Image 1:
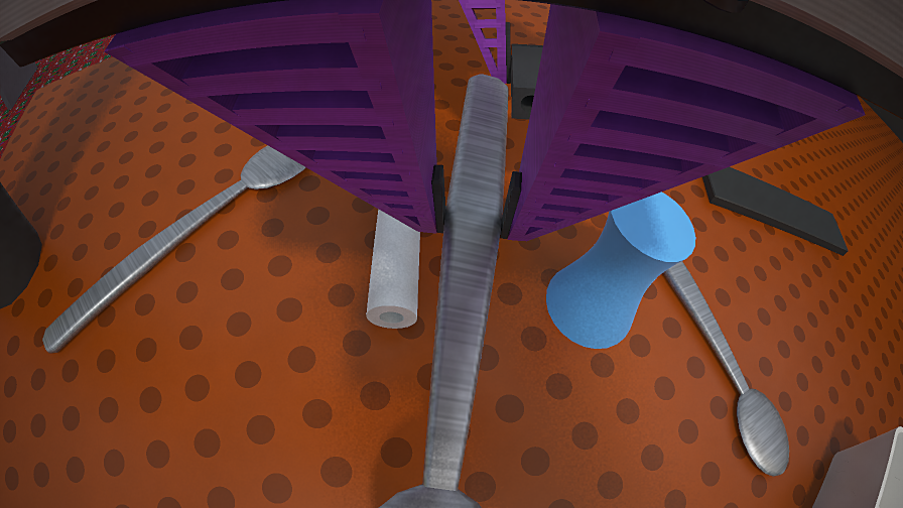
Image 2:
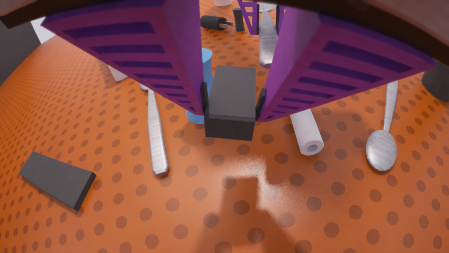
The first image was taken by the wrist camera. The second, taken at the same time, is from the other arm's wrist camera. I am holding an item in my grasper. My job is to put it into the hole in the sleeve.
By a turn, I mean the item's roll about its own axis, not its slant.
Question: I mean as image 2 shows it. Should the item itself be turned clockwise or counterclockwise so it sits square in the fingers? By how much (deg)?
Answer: 12° clockwise
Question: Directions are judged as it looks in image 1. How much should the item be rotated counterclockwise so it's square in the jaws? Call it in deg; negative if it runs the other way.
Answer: 12
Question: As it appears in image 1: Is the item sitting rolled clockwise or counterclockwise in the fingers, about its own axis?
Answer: Clockwise
